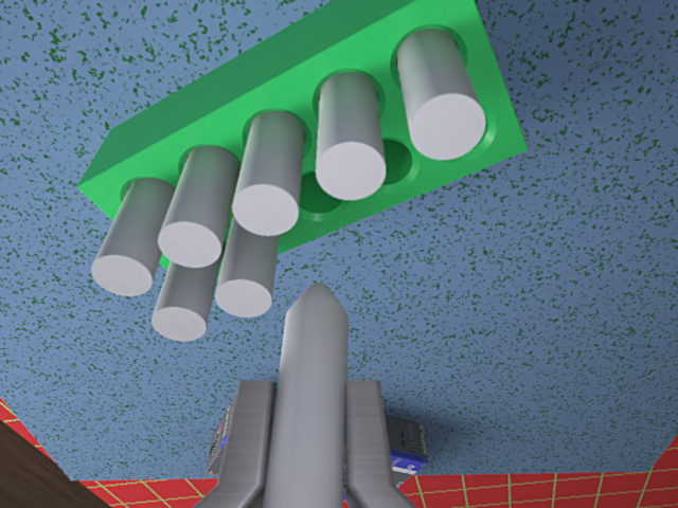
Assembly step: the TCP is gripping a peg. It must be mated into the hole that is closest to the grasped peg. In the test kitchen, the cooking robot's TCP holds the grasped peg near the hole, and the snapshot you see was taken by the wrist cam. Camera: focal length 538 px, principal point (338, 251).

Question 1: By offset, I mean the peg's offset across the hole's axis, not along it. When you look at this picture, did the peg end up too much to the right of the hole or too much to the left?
right

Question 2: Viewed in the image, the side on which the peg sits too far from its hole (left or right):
Right

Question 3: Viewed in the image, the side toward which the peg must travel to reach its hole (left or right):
Left

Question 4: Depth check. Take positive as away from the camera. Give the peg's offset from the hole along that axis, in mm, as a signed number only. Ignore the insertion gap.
+2.3

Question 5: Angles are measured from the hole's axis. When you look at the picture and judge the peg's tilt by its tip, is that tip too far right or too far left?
The tip is too far right.

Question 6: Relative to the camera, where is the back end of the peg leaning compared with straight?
Away from the camera

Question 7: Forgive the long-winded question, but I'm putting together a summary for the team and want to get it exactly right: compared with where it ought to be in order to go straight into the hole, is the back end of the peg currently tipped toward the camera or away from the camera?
Away

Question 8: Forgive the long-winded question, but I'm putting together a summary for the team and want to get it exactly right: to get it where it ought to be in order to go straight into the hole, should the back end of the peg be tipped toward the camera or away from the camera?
Toward
